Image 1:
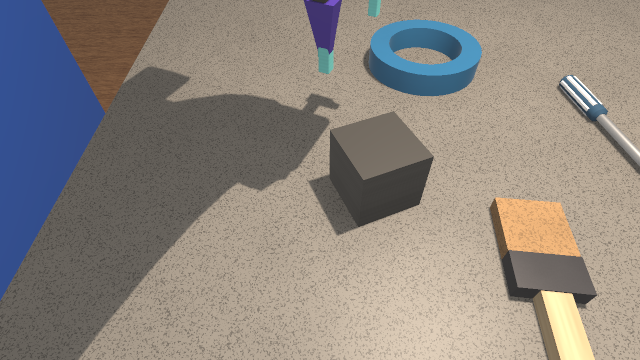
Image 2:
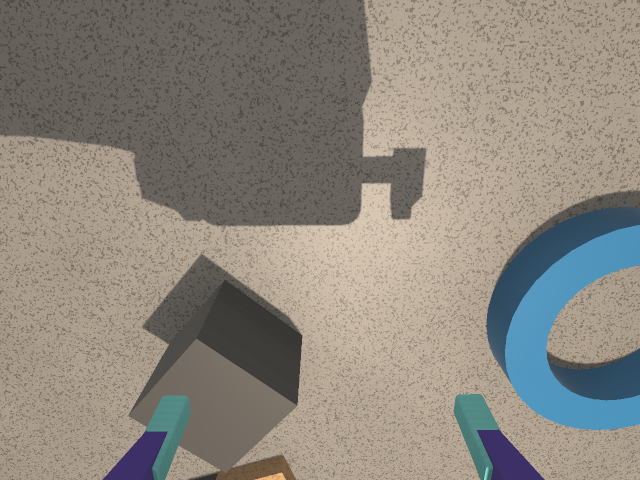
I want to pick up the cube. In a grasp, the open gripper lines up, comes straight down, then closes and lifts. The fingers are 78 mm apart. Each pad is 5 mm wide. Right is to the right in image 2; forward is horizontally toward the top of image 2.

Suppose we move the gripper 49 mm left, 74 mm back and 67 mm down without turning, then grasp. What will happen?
It slips out as the fingers close.

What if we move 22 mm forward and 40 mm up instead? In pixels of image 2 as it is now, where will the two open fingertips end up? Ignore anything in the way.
(113, 469) and (532, 467)

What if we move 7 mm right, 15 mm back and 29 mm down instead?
(235, 379) and (444, 378)

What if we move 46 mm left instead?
(33, 404) and (297, 403)

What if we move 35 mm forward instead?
(175, 299) and (469, 298)

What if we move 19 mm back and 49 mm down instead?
(229, 354) and (413, 353)

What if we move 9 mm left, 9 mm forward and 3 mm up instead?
(151, 387) and (428, 385)
